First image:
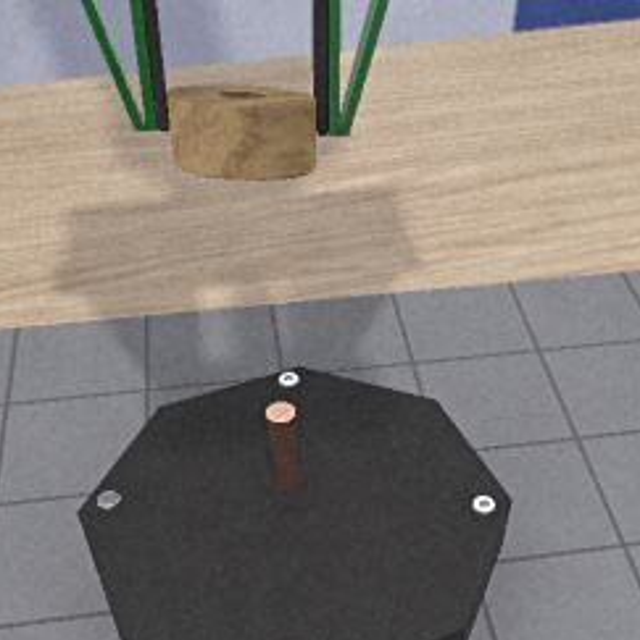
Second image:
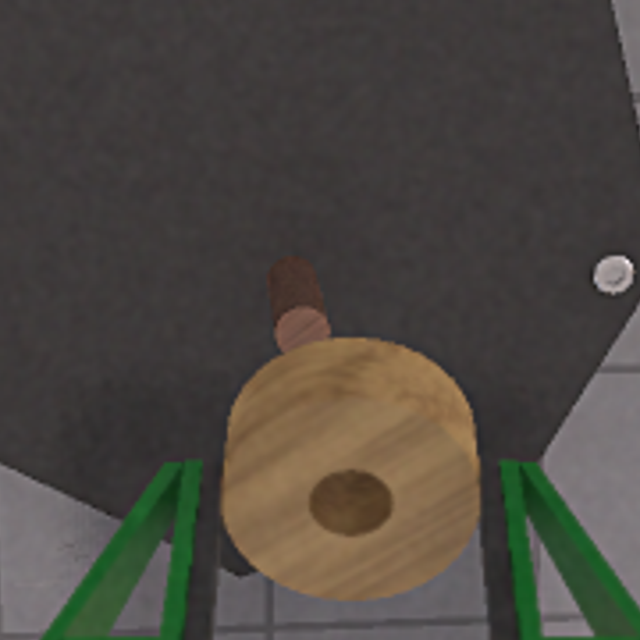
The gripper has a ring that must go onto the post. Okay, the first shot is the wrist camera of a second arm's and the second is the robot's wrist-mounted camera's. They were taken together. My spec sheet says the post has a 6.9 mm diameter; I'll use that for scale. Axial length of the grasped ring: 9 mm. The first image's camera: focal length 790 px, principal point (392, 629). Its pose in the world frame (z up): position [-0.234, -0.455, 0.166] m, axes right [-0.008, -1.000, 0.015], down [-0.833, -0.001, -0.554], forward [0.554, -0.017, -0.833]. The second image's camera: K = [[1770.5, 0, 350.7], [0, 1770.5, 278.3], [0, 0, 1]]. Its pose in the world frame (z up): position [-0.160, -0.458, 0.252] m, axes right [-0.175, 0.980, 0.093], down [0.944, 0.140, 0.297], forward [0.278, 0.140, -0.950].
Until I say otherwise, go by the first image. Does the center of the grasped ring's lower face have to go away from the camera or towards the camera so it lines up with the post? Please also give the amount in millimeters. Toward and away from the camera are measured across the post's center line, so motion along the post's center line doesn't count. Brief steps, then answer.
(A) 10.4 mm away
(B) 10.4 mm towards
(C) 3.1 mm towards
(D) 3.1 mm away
The first image: leading end at (246, 164), post at (280, 412)
The second image: leading end at (351, 437), post at (302, 333)
Let g be the gap along the axis, d the offset away from the first image's camera, and s the offset to the right in the first image
s ≈ -0.3 mm
In the first image it looks 39.1 mm out along the axis: 0.76 g + 0.65 d = 39.1
In the second image it looks 10.4 mm out along the axis: 0.33 g + 0.92 d - 0.19 s = 10.4
Solving: g = 60.3 mm, d = -10.4 mm
So: A

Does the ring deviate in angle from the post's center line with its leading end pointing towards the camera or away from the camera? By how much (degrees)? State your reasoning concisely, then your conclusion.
If it were straight, the ring would be seen about 64° from end-on
It's seen about 79° from end-on
Its rear end leans 79 - 64 = 15° away from the camera, so its leading end points towards the camera
So: Towards, 15 deg
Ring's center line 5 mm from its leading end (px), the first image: (244, 129)
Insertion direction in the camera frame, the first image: [-0.01, 0.55, 0.83]
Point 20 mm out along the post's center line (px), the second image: (314, 389)
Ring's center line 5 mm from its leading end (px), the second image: (351, 471)
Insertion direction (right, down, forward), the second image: [-0.09, -0.30, 0.95]
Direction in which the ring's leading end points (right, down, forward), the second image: [0.00, -0.53, 0.85]
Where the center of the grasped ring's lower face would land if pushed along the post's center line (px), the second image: (305, 251)
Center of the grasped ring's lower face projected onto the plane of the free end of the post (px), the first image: (283, 444)

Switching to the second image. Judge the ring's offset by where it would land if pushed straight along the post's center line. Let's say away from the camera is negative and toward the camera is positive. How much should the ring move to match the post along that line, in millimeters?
-10.4 mm
